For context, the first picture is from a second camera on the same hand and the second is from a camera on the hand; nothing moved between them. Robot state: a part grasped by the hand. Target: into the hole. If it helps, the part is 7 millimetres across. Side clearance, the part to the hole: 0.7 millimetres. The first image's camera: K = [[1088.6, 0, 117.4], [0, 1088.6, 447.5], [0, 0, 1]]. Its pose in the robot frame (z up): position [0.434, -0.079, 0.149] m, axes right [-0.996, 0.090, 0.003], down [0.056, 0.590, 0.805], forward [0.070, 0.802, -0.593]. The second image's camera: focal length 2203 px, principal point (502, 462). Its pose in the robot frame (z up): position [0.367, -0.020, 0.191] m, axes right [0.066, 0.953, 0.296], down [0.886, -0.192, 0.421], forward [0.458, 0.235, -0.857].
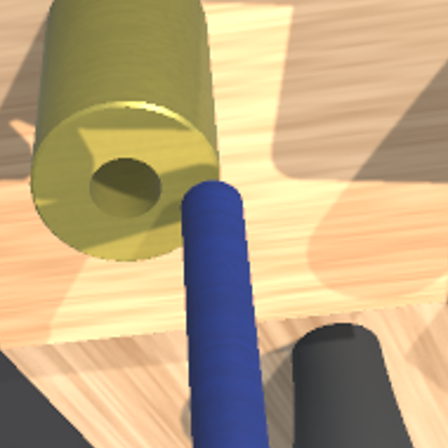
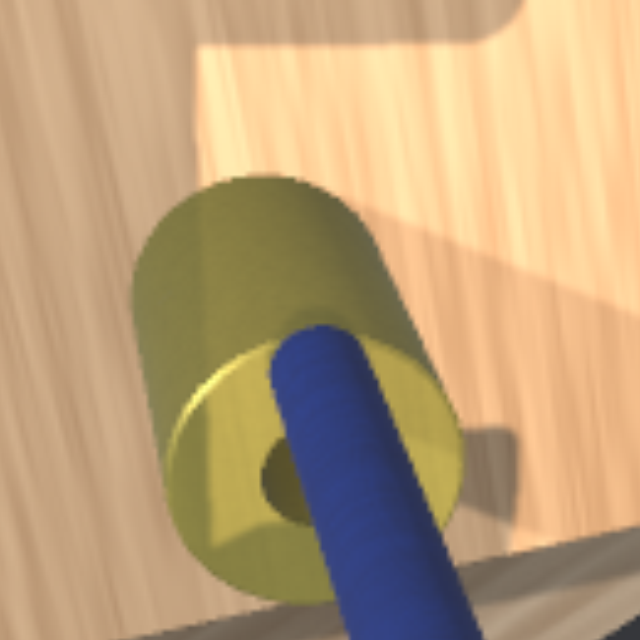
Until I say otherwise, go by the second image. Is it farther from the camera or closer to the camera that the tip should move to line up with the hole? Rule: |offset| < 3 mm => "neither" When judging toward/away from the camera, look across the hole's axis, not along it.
Farther
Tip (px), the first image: (211, 206)
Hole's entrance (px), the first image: (125, 188)
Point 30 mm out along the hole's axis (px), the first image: (123, 373)
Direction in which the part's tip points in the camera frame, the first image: [0.01, -0.75, 0.66]
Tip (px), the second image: (319, 372)
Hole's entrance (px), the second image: (317, 475)
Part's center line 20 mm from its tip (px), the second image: (367, 504)
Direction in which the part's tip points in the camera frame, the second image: [-0.22, -0.44, 0.87]
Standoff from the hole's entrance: 3.6 mm
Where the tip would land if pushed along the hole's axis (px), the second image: (312, 351)
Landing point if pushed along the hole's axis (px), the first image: (210, 187)
